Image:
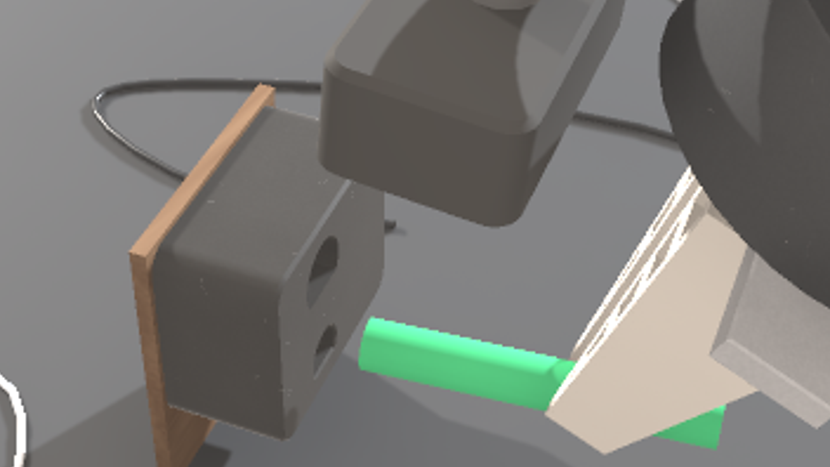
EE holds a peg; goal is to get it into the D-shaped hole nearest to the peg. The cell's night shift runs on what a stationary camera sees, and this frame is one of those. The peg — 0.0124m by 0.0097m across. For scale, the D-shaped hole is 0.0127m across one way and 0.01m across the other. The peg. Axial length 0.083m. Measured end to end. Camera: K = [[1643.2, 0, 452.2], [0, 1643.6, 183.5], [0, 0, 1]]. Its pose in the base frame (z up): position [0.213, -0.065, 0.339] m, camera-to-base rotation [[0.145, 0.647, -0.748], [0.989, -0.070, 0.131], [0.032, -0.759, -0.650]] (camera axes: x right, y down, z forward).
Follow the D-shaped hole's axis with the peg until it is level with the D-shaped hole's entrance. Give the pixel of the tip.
(324, 331)
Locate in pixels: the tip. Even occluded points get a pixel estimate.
(366, 343)
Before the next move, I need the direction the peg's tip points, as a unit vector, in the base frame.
[-0.40, -0.91, 0.00]
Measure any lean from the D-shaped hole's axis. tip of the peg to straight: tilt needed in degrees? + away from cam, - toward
+3°
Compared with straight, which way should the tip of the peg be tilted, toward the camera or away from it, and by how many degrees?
Away from the camera, 3°
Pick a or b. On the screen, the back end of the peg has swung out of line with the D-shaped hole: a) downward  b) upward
b
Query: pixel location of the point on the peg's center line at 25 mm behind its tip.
(471, 366)
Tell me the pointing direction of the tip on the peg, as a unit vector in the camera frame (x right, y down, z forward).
[-0.96, -0.19, 0.19]
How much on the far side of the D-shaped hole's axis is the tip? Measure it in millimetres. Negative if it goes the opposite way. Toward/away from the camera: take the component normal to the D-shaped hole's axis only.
-5.3
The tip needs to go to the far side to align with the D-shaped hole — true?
Yes
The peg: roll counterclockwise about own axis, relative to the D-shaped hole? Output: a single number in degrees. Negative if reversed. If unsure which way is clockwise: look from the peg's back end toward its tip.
0
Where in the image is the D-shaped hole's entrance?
(325, 351)
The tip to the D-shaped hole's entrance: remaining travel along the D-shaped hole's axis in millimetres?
10.8 mm
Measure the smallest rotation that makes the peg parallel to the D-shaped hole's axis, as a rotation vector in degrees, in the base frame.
[0, 0, -5]
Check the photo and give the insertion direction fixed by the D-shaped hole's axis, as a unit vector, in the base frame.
[-0.48, -0.88, 0.00]
